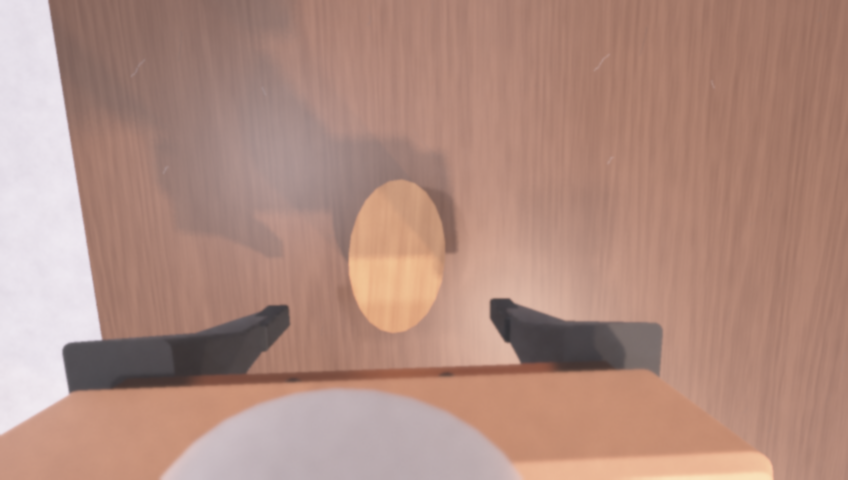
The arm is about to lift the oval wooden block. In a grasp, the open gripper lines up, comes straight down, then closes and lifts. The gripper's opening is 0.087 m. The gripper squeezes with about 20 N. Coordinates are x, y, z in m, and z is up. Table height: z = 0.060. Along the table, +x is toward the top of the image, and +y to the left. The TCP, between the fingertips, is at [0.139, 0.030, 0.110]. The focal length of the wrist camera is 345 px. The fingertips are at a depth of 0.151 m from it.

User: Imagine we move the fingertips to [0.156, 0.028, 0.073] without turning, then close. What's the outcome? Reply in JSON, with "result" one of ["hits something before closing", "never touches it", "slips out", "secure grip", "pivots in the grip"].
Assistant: {"result": "secure grip"}

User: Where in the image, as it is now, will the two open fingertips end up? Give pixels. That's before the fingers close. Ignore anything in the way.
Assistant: [317, 260] and [479, 256]

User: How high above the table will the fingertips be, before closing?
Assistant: 0.013 m

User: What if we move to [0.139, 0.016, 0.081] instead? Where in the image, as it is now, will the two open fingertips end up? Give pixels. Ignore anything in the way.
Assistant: [336, 295] and [503, 290]

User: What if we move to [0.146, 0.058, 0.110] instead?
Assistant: [224, 301] and [427, 295]

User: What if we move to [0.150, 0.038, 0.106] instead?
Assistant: [275, 288] and [472, 283]

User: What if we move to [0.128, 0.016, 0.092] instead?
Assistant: [333, 324] and [509, 318]

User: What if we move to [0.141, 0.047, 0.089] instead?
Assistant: [271, 297] and [447, 292]

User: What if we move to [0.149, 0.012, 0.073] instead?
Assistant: [346, 273] and [506, 268]

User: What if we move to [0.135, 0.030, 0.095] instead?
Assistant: [301, 312] and [481, 306]

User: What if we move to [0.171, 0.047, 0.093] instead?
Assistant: [262, 237] and [447, 233]
